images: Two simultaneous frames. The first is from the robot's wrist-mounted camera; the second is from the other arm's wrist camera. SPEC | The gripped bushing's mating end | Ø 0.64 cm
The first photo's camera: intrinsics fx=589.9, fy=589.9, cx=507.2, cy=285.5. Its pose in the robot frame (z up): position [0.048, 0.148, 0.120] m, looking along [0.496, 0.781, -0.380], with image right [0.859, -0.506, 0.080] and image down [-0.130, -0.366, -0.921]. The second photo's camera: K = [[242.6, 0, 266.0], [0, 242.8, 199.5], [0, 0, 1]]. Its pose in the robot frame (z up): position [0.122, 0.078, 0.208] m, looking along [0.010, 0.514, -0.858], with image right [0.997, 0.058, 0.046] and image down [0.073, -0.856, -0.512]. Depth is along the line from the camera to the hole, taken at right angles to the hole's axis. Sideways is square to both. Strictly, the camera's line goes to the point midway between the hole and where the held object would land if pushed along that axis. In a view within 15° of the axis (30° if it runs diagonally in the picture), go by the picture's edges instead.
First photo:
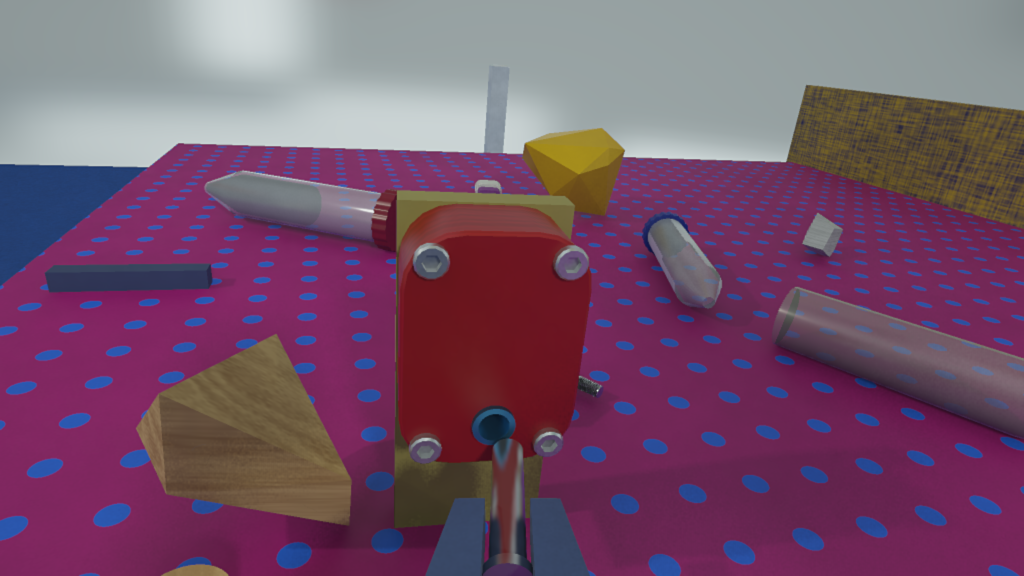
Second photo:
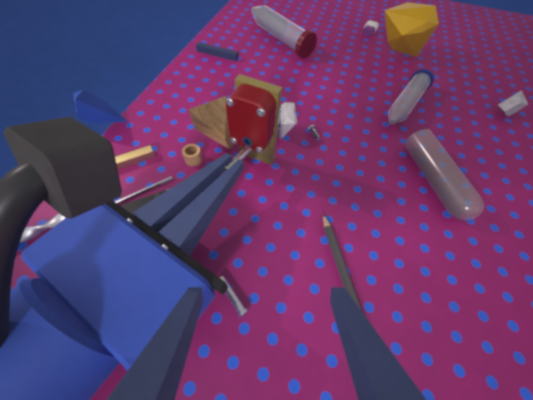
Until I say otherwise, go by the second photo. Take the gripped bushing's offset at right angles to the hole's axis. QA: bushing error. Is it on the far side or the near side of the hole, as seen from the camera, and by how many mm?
Far side, 3.2 mm
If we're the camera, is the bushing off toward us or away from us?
away from us
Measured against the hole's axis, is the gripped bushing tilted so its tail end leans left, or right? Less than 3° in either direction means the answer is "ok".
left
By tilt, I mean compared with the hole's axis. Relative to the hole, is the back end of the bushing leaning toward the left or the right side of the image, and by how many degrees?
Toward the left side, 10.0 degrees
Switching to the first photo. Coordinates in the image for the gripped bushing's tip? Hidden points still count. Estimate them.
(507, 451)
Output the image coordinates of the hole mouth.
(494, 427)
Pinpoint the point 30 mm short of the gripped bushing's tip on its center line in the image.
(507, 567)
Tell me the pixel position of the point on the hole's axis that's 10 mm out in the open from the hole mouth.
(502, 458)
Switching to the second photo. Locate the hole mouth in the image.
(247, 141)
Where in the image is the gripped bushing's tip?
(249, 148)
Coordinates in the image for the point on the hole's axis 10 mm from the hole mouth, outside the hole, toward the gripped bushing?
(242, 149)
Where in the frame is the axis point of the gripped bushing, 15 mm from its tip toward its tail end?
(239, 158)
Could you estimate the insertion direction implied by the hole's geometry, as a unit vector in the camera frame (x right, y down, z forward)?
[0.40, -0.78, 0.49]
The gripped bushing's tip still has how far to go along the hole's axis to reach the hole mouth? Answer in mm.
2.1 mm
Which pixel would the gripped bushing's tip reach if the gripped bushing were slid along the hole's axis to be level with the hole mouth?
(250, 146)
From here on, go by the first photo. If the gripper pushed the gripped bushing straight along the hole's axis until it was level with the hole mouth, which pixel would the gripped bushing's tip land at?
(505, 445)
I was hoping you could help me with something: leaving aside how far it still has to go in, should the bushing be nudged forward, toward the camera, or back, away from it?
forward
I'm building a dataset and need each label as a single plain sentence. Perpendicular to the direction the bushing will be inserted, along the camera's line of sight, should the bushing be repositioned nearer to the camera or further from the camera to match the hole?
It should be repositioned nearer to the camera.
